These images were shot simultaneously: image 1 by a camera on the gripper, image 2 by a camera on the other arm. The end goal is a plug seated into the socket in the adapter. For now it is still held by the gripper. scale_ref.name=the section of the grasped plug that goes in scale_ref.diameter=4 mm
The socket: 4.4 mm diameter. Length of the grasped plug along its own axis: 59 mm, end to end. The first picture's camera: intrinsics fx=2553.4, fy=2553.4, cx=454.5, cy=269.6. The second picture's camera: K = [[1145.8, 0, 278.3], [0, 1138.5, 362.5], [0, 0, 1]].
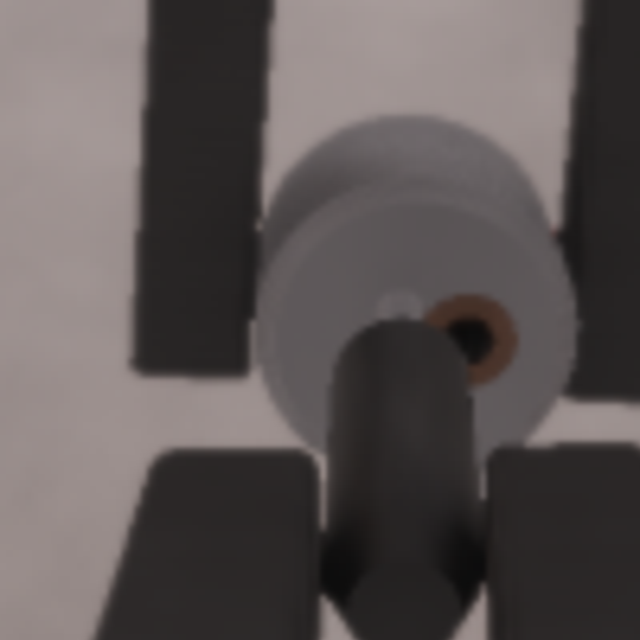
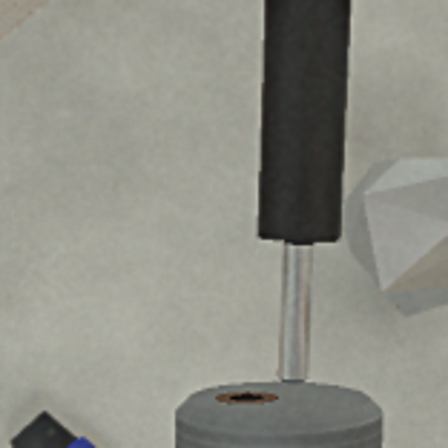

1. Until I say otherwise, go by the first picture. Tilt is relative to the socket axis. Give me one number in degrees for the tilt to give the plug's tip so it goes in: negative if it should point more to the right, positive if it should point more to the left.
+2°
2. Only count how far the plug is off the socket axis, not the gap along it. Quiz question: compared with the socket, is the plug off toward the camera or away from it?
Toward it
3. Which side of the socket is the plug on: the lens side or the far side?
the lens side
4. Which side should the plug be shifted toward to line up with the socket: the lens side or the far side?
the far side
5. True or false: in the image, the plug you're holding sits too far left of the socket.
True
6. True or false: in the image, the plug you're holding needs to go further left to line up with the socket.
False
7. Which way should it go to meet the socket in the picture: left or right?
Right
